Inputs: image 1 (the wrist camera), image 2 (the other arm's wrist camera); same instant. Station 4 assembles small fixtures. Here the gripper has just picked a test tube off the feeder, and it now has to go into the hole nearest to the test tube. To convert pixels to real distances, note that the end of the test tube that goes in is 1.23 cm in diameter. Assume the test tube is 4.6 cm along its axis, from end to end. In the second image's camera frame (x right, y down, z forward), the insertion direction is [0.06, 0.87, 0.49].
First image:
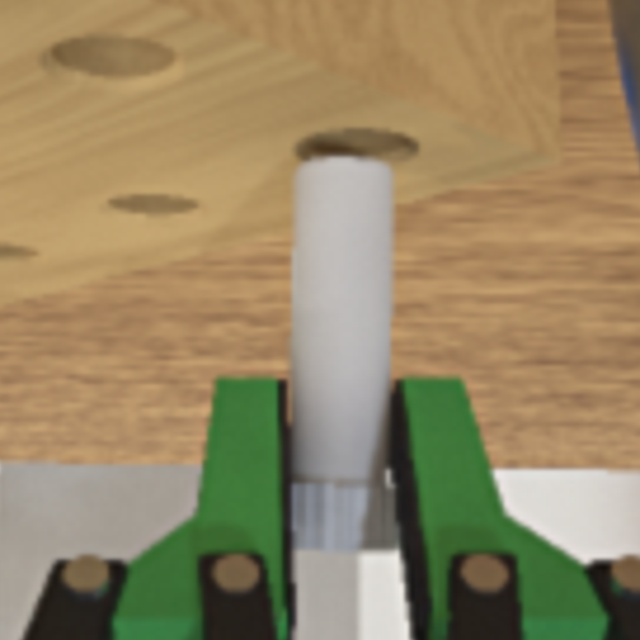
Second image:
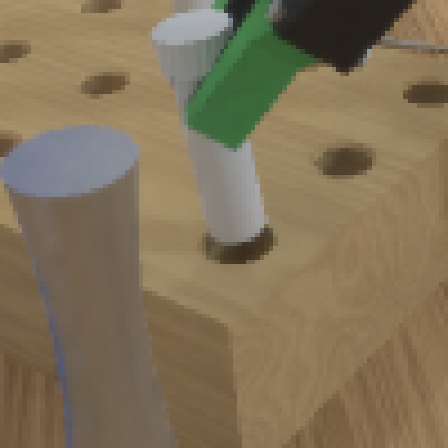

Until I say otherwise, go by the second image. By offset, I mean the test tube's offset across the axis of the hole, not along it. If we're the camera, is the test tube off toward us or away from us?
away from us
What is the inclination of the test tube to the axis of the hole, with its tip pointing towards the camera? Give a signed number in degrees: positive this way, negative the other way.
1
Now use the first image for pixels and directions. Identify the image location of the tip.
x=344, y=166
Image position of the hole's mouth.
x=356, y=149
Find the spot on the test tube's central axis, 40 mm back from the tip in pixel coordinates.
x=337, y=494
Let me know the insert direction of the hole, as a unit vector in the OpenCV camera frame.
[0.01, -0.97, 0.26]
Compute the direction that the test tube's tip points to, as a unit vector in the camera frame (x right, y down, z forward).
[0.03, -0.99, 0.15]
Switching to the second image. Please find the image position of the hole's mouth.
x=237, y=242
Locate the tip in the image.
x=237, y=228
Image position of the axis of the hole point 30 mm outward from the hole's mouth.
x=225, y=115
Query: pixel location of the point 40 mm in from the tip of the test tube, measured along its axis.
x=197, y=55
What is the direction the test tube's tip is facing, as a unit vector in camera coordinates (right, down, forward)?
[0.17, 0.86, 0.47]
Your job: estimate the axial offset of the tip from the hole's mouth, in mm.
2.3 mm
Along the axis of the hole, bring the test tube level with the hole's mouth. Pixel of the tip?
x=238, y=237
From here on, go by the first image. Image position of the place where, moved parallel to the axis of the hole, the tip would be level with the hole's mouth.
x=344, y=148
